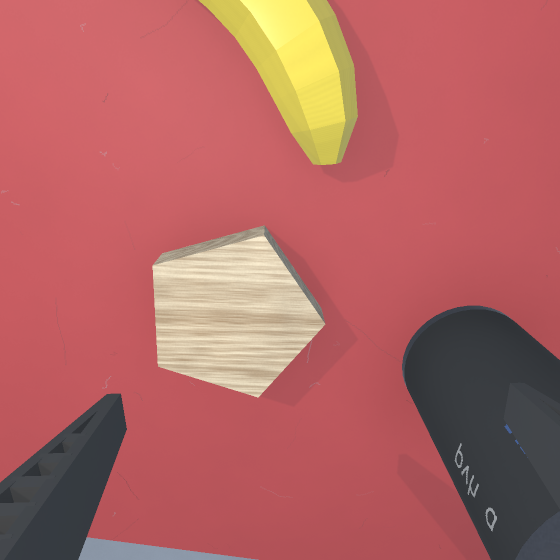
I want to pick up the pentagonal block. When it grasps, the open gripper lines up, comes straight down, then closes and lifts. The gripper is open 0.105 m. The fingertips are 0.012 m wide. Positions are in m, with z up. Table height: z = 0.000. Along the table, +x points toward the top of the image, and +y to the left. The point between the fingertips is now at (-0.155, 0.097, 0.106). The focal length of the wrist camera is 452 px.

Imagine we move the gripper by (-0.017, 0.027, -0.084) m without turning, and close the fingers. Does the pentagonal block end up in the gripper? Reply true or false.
false

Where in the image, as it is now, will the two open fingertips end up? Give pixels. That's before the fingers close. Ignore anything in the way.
(124, 329) and (353, 323)

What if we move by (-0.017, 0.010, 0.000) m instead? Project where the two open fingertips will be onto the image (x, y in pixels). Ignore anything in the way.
(97, 462) and (463, 451)

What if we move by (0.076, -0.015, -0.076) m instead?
(204, 115) and (484, 109)
